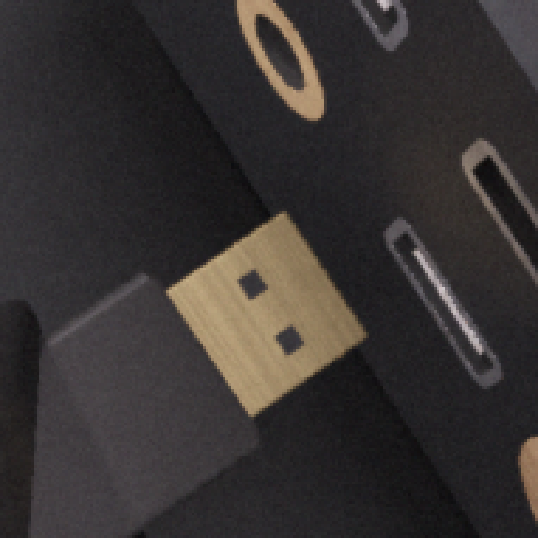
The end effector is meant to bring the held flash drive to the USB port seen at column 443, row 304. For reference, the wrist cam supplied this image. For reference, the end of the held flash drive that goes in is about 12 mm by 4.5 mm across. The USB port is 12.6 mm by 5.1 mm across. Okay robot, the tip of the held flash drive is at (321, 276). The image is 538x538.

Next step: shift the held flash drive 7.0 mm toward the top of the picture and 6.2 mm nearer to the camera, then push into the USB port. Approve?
Not yet. That move goes the wrong way. Swing the held flash drive's tail end 2° toward the top of the picture, pivoting on its tip. Turn it 6° anticlockwise, as seen from its tail end. Move the held flash drive 7.0 mm toward the bottom of the picture and 6.2 mm nearer to the camera. Then push it straight in.

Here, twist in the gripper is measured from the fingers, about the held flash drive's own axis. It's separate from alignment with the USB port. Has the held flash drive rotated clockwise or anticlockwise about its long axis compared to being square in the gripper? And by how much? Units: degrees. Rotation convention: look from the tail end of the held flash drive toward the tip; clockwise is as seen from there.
21° anticlockwise
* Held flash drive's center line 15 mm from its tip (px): (170, 380)
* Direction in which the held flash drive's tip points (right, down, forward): [0.80, -0.56, 0.21]
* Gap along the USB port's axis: 5.3 mm
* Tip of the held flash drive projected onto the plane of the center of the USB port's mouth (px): (375, 242)
